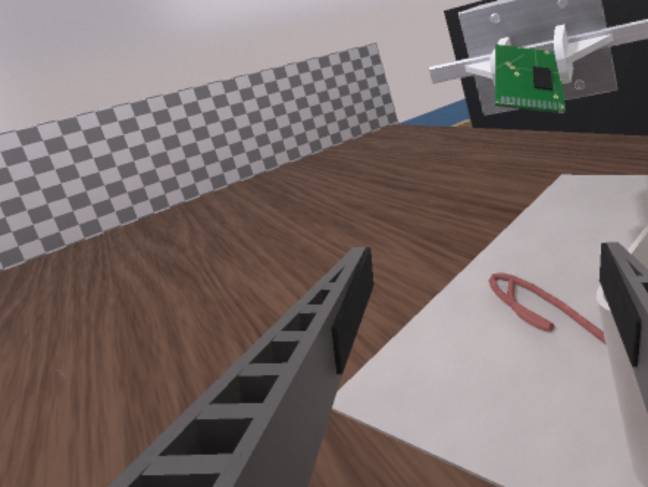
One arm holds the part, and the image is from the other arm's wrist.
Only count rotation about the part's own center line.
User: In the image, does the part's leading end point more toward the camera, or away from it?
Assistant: toward

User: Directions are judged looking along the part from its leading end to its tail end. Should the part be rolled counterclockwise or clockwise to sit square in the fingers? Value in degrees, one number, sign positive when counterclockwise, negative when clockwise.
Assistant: 25.8
